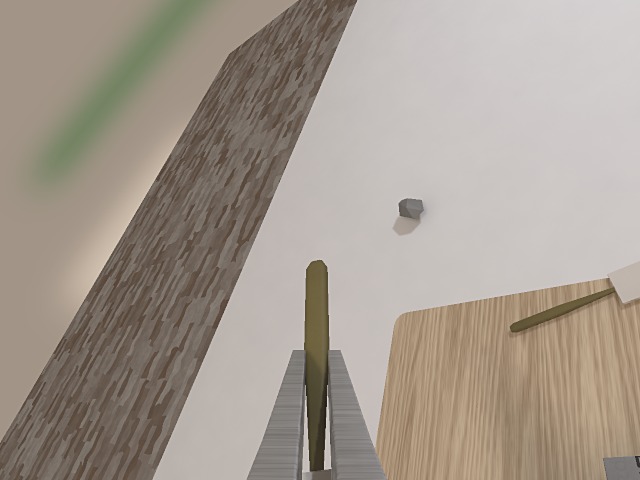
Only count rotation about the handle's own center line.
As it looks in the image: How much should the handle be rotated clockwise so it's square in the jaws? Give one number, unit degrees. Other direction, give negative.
18
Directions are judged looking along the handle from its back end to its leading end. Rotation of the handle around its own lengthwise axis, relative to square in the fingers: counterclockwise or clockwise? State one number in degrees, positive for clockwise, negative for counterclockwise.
-18
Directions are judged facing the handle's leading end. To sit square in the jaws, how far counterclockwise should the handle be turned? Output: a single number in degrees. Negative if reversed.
18
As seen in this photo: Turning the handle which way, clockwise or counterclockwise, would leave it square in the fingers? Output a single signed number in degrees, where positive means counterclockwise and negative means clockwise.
-18
